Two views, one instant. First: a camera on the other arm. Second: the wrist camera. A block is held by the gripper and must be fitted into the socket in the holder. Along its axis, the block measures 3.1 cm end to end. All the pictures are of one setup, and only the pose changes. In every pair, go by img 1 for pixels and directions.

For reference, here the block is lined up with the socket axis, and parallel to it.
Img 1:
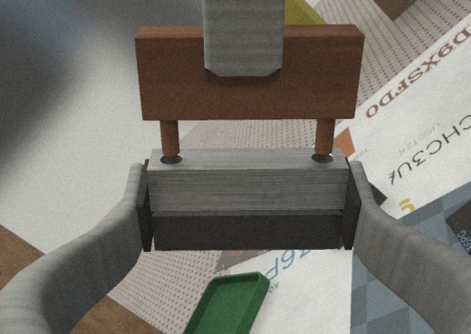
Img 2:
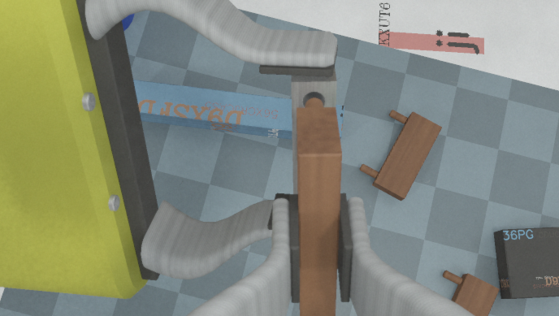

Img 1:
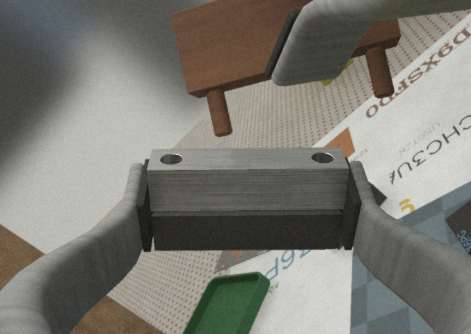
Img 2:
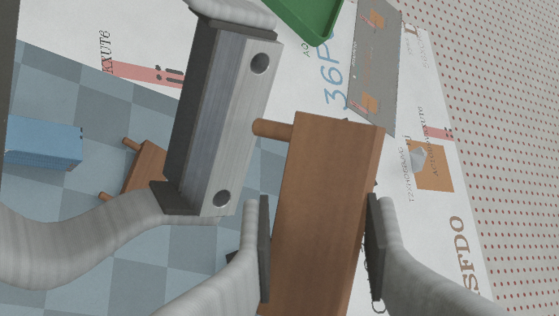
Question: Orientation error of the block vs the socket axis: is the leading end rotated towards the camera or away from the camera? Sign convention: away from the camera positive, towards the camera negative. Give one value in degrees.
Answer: -31
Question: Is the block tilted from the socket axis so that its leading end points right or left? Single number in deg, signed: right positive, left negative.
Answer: 15
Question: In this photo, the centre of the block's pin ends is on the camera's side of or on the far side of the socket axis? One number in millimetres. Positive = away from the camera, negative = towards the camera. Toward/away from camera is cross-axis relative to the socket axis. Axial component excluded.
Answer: -2
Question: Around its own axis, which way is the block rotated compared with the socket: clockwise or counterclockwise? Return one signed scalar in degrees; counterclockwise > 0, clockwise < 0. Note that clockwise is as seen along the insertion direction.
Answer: -10
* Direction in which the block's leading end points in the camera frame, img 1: [0.21, 0.98, -0.03]

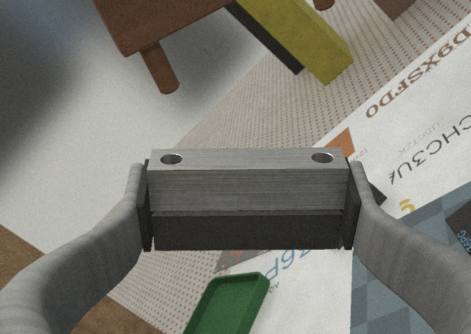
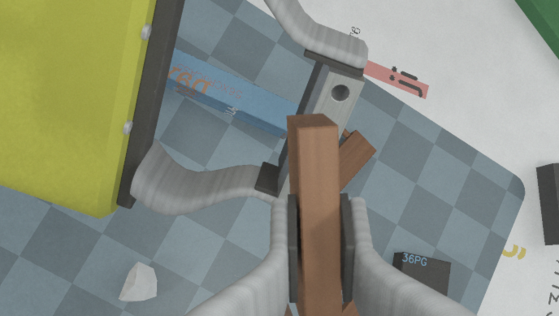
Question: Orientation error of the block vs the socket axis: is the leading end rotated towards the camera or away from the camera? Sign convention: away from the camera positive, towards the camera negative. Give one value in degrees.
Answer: 1
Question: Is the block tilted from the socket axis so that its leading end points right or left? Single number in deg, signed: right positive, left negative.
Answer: 22
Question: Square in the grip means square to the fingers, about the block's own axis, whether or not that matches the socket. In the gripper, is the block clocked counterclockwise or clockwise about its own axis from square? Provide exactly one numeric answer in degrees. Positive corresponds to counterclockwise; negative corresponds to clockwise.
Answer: 1
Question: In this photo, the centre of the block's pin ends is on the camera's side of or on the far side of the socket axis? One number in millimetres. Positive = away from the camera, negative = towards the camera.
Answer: -6
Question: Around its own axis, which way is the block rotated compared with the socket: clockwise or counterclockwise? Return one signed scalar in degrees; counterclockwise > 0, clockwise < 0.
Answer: 20
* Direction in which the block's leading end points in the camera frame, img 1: [0.39, 0.80, 0.46]

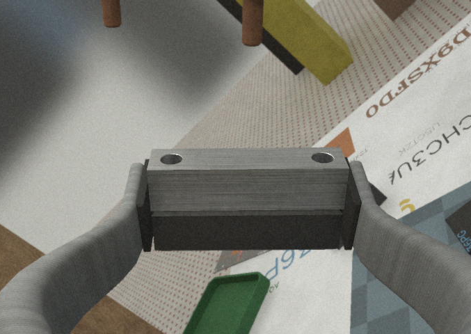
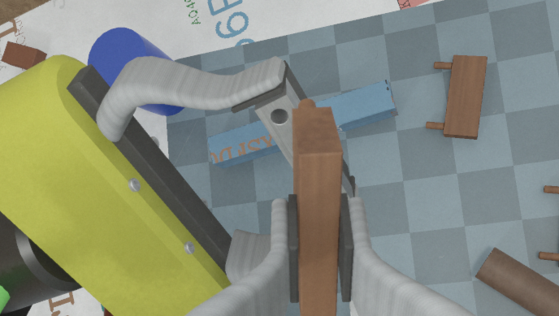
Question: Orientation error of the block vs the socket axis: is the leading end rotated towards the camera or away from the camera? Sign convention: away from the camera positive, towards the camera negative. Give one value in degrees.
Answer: -3
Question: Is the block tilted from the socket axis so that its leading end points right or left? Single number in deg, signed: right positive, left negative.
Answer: -1
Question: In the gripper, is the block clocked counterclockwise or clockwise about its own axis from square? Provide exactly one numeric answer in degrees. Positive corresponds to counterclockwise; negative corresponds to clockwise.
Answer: 0
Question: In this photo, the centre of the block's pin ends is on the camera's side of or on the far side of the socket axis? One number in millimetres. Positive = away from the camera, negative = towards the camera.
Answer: 7
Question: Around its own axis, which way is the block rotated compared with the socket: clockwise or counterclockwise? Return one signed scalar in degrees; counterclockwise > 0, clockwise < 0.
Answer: -27
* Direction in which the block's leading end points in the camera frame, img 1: [-0.01, 0.89, 0.46]
